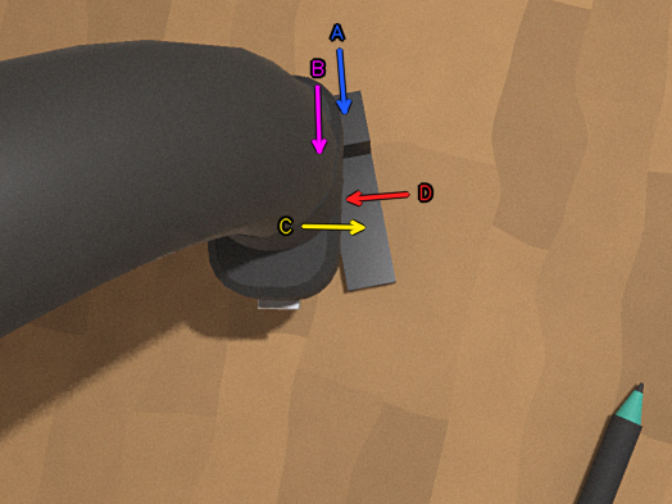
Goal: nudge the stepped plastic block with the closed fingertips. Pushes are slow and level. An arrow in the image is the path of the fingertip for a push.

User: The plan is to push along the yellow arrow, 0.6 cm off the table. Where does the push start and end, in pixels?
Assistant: From [303, 226] to [362, 227]

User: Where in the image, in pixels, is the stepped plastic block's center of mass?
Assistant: [350, 171]

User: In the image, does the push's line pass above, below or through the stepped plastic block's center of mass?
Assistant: Below it

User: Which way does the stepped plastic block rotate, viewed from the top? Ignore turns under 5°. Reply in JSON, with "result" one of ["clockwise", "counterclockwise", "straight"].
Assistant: {"result": "counterclockwise"}
